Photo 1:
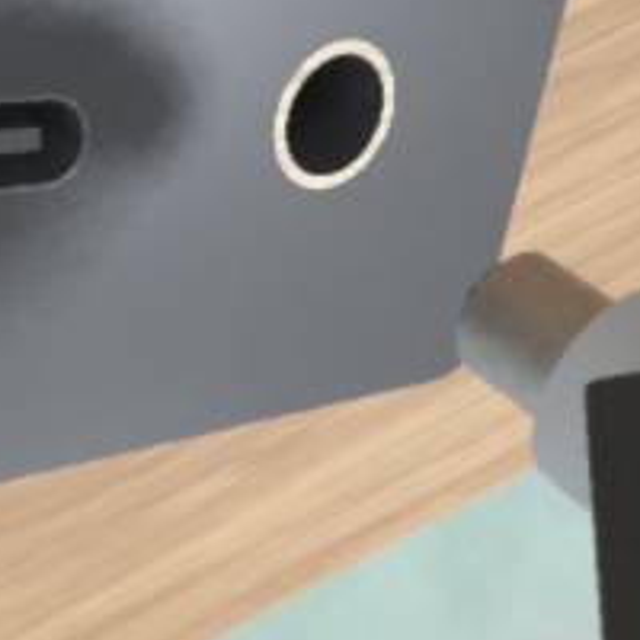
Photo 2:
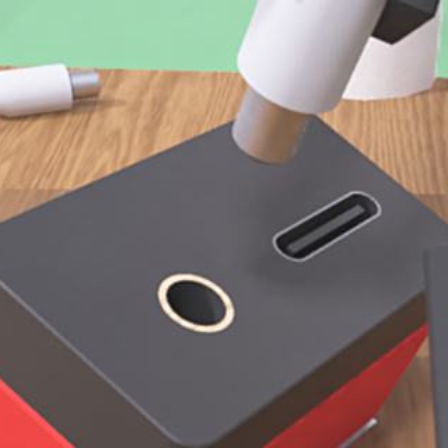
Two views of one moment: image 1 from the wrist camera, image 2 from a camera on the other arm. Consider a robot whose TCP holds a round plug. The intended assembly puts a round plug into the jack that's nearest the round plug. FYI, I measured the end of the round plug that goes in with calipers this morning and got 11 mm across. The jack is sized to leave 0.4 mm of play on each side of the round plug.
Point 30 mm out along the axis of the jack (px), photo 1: x=553, y=257
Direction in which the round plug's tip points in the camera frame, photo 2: [-0.35, 0.57, 0.74]
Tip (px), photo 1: x=495, y=304
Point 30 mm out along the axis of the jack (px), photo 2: x=252, y=172
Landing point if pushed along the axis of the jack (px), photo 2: x=203, y=280
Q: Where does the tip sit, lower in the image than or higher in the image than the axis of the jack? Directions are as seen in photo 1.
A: Lower
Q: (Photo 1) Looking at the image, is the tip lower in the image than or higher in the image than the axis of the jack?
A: Lower
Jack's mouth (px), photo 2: x=196, y=302
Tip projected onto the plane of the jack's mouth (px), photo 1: x=279, y=155
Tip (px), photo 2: x=260, y=149
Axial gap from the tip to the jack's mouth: 3.0 cm
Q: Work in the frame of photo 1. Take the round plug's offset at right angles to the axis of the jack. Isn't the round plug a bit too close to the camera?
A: Yes
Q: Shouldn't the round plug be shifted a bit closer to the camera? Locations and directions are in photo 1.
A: No
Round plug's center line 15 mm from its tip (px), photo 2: x=292, y=72
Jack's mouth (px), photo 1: x=335, y=116
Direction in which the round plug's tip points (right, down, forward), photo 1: [-0.63, -0.58, 0.52]
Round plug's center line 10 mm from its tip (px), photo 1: x=579, y=363
